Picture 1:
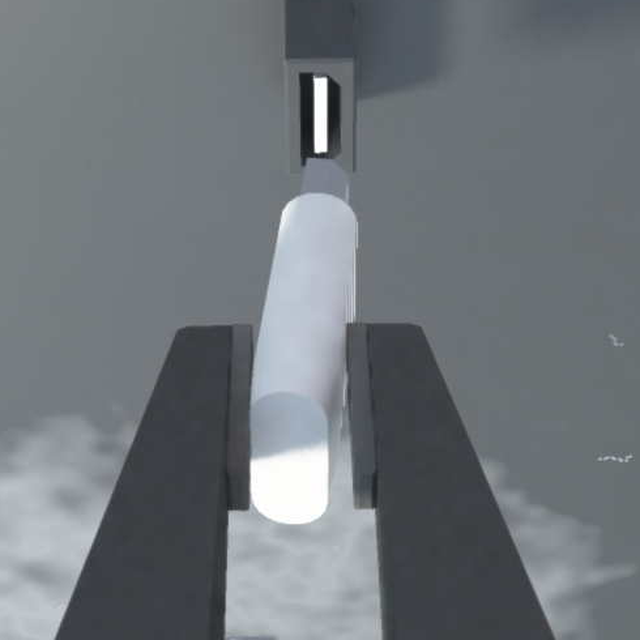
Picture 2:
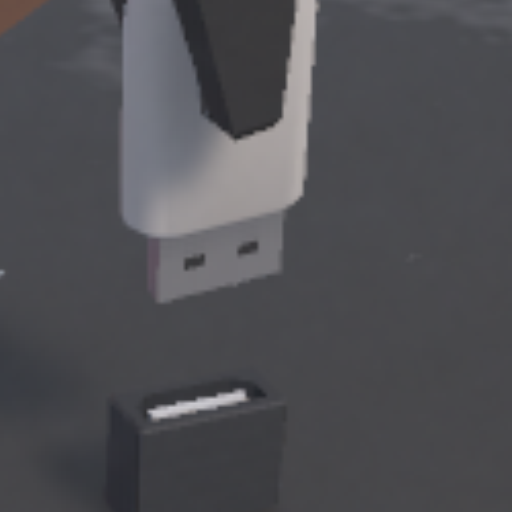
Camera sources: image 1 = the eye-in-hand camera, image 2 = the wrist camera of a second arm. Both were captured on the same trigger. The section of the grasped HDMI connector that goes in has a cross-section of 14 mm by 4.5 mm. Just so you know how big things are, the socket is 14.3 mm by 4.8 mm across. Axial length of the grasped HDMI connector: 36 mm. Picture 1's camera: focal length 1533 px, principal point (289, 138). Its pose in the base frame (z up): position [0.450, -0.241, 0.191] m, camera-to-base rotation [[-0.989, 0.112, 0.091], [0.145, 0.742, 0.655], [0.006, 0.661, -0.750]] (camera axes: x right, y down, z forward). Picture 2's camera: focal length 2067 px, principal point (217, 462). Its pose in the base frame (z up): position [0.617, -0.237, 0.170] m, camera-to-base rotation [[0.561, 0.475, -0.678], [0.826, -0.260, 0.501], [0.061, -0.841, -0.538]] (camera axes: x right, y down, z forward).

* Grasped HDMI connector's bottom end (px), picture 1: (327, 208)
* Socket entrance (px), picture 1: (320, 120)
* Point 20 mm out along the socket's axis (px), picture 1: (324, 243)
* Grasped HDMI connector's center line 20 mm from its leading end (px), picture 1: (308, 334)
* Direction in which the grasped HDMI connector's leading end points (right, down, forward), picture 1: [0.12, -0.59, 0.80]
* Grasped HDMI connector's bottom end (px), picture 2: (210, 277)
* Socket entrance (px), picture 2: (198, 397)
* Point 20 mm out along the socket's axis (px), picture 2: (209, 228)
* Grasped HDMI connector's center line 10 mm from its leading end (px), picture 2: (213, 196)
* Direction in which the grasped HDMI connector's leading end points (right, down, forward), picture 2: [-0.03, 0.75, 0.66]
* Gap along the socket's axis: 14.1 mm
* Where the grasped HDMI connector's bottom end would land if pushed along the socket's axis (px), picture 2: (202, 393)
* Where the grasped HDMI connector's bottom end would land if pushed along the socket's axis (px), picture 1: (324, 124)
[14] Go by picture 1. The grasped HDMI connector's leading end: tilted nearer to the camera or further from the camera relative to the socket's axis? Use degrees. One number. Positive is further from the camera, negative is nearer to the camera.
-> 5
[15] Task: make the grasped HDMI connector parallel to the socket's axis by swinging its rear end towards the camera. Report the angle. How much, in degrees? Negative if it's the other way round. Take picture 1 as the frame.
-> -5
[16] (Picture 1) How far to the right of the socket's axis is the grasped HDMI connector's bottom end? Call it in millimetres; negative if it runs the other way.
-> 0.5
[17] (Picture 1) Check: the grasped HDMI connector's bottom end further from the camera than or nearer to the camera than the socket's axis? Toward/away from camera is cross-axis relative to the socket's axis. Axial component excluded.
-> Further
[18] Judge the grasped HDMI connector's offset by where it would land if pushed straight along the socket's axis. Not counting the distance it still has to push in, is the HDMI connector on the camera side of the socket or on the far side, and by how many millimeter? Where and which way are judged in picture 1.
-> On the far side, 0.7 mm.
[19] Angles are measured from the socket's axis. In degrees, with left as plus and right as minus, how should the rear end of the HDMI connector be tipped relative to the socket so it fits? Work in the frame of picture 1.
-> -7°
